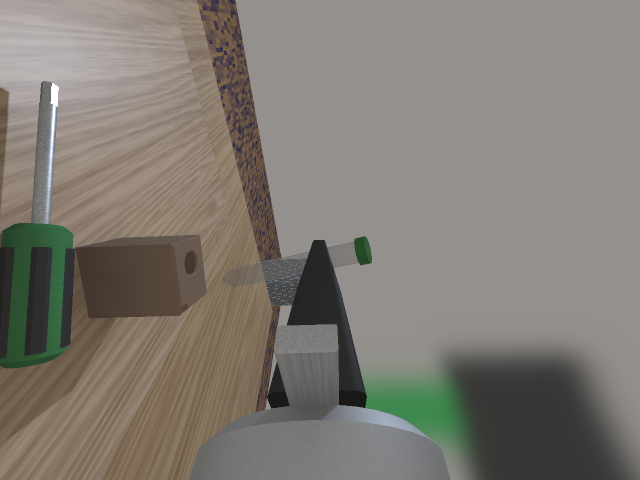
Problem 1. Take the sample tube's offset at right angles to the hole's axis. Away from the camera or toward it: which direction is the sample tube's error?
Away from the camera.
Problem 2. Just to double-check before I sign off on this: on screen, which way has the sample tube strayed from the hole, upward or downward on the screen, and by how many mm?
Downward, 11 mm
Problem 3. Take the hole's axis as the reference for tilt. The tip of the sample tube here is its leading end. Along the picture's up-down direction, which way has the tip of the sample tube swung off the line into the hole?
Downward
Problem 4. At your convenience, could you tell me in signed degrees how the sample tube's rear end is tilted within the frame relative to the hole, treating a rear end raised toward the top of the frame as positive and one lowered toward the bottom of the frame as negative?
+8.7°
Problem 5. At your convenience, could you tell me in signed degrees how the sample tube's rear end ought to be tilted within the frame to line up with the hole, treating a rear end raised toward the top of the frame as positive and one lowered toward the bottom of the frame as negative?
-8.7°
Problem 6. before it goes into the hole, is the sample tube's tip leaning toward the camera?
no
